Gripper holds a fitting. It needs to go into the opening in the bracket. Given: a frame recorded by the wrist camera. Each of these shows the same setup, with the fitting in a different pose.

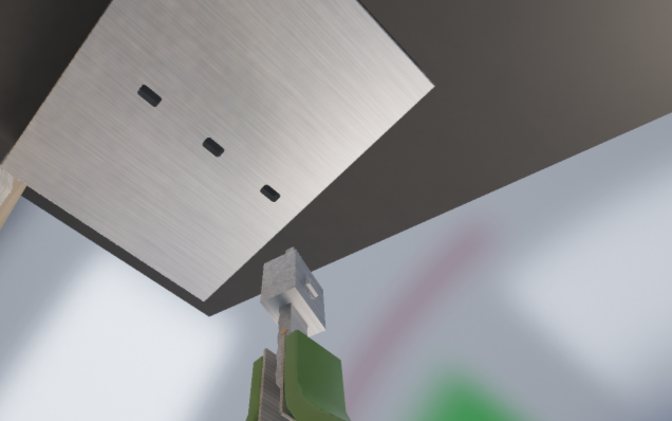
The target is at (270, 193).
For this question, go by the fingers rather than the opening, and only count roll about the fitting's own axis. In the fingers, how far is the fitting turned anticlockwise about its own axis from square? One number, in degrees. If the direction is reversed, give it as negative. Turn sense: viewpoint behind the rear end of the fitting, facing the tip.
-17.0
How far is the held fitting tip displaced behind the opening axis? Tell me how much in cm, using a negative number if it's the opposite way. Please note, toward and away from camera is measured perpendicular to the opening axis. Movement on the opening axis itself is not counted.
+0.81
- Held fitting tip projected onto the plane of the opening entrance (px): (292, 211)

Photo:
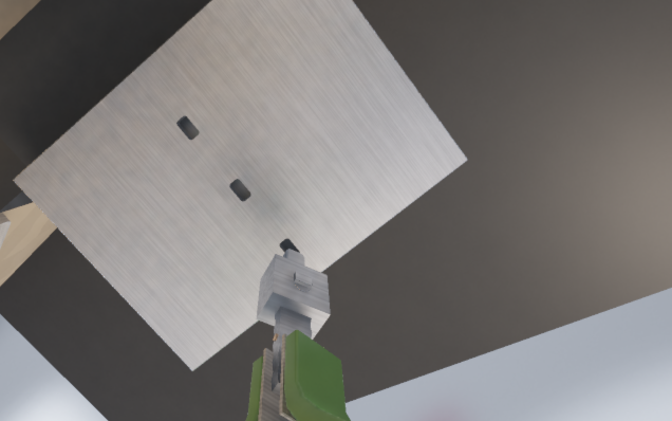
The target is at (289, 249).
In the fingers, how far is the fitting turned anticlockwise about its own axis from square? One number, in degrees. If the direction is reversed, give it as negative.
+16.6
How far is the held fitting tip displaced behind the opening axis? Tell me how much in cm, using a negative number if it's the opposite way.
-0.11
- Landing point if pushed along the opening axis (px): (293, 246)

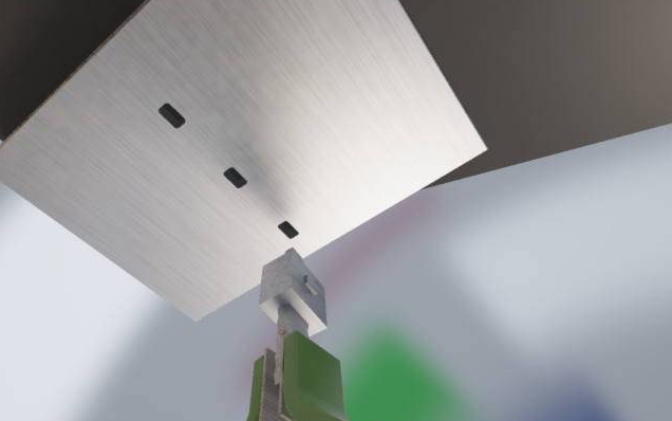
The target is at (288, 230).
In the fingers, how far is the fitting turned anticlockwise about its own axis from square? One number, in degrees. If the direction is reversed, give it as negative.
-11.7
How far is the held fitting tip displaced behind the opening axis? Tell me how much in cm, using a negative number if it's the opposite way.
+0.33
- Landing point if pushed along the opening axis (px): (293, 237)

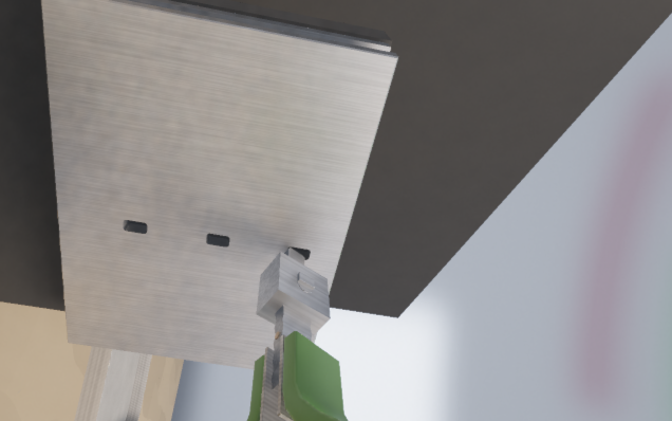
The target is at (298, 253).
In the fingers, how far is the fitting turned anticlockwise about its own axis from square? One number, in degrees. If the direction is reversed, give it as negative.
+7.7
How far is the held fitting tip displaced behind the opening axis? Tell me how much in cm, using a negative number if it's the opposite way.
-0.02
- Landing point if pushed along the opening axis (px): (294, 253)

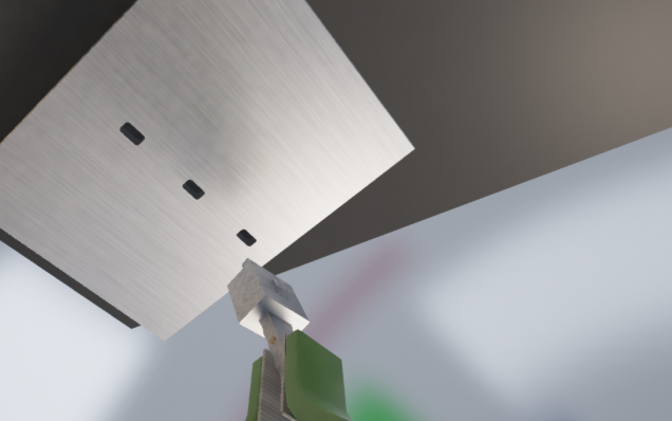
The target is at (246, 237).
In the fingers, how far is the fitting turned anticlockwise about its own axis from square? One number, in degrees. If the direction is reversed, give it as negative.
-2.8
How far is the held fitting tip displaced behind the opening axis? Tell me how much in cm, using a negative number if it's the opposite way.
-0.24
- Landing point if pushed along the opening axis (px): (247, 232)
